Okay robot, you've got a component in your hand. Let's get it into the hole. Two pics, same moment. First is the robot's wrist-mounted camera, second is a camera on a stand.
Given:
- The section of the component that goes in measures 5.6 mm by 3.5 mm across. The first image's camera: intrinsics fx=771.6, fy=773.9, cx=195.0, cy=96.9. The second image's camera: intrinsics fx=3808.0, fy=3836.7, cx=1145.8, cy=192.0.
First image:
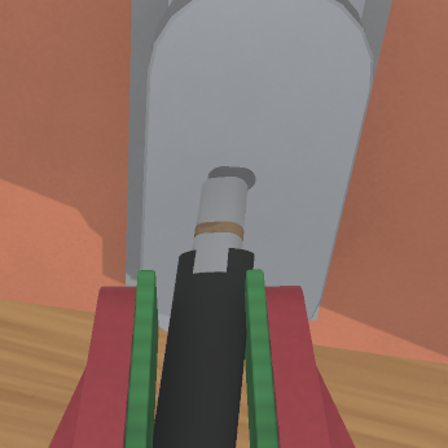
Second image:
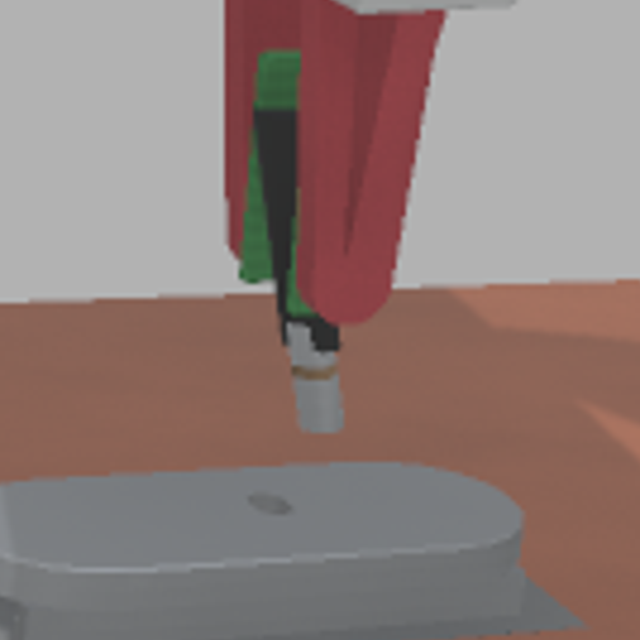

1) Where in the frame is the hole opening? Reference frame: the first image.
(231, 179)

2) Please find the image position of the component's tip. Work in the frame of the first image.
(224, 185)

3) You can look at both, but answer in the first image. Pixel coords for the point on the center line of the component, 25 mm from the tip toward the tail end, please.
(199, 392)

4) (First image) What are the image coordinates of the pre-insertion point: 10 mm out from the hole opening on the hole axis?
(233, 233)

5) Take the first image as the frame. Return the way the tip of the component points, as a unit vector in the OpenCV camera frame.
[0.12, -0.73, 0.67]

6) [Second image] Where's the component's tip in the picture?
(322, 427)

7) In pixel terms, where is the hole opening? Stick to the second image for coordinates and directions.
(270, 503)

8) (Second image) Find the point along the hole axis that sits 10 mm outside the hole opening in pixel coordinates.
(280, 419)

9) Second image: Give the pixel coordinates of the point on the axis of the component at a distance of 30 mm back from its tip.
(287, 170)

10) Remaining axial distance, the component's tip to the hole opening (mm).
8.2 mm

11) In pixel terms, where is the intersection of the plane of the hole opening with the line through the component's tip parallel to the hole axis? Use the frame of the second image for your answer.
(313, 496)

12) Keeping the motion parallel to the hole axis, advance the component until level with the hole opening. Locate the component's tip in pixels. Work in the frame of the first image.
(224, 143)

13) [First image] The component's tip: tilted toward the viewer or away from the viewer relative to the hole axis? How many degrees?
toward, 12°

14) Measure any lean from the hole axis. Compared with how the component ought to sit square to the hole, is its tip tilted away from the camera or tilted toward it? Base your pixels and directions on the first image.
Toward it

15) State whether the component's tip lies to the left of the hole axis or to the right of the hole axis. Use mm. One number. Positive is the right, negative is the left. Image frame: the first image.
-0.9

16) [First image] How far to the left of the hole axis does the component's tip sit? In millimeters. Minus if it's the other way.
0.9

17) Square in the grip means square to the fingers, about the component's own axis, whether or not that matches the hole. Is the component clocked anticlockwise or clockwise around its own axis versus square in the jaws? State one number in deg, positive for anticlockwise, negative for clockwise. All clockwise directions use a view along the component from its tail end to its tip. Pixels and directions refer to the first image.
16

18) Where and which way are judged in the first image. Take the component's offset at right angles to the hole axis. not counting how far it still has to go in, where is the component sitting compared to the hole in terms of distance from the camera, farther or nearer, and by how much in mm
nearer, 6.1 mm

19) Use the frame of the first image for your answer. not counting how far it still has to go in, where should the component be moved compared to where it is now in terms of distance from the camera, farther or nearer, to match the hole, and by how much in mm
farther, 6.1 mm

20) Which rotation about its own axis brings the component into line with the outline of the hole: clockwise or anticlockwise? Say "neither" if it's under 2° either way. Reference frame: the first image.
clockwise

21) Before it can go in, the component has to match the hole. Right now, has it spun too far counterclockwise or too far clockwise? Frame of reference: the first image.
counterclockwise

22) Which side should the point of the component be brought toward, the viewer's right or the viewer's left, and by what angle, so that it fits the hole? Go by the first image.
The viewer's left, 7°

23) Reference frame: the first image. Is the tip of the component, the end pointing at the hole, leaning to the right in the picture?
Yes

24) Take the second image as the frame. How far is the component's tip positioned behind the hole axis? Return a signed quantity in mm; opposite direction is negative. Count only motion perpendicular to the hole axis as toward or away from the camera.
4.0
